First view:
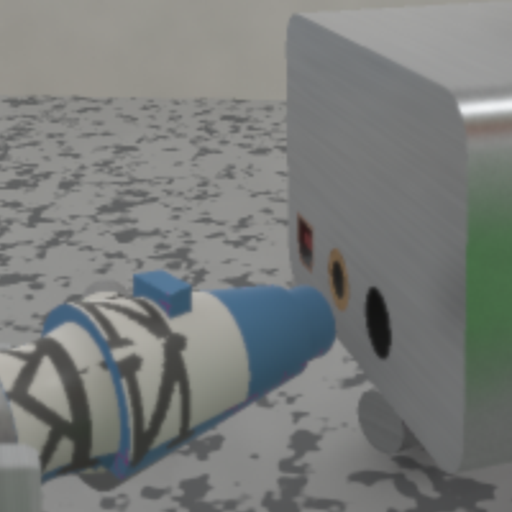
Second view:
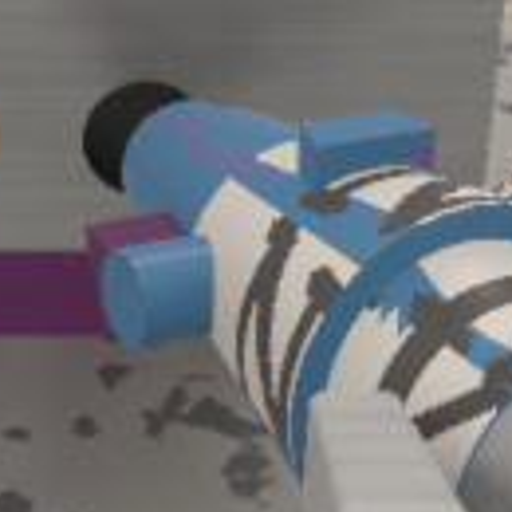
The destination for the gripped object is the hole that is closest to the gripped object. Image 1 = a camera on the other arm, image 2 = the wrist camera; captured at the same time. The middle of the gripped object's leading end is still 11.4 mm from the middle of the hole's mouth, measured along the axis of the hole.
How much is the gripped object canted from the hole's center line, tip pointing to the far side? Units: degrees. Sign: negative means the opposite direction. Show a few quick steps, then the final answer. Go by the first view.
If it were straight, the gripped object would be seen about 74° from end-on
It's seen about 54° from end-on
Its tail end leans 74 - 54 = 20° to the near side, so its tip points to the far side
So: 20
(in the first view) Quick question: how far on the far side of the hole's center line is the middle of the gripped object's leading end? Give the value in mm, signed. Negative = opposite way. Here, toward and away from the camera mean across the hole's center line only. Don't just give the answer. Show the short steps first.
The first view: tip at (313, 319), hole at (377, 322)
The second view: tip at (178, 160), hole at (145, 139)
Let g be the gap along the axis, d the offset away from the first view's camera, and s the offset downward in the first view
s ≈ -1.8 mm
In the first view it looks 9.7 mm out along the axis: 0.94 g + 0.33 d = 9.7
In the second view it looks 2.5 mm across the axis (right is positive): -0.97 d + 0.24 s = 2.5
Solving: g = 11.4 mm, d = -3.0 mm
So: -3.0
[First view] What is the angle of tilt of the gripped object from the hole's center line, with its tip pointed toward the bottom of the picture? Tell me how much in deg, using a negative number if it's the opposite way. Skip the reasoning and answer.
-8
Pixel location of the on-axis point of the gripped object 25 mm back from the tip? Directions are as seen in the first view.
(177, 365)
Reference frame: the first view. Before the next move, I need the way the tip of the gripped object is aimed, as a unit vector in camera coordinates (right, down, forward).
[0.79, -0.10, 0.61]
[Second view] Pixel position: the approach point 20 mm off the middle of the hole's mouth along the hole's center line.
(163, 235)
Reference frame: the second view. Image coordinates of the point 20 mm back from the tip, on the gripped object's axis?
(299, 255)
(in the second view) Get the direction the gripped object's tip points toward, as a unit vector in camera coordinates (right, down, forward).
[-0.37, -0.34, 0.87]
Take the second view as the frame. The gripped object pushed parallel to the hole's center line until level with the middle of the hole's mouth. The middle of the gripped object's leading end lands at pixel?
(167, 110)
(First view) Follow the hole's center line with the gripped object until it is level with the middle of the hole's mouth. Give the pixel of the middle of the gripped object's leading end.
(382, 310)
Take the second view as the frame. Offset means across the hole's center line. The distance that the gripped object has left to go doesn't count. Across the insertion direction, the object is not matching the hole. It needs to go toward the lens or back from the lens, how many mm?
Back from the lens, 2.4 mm.
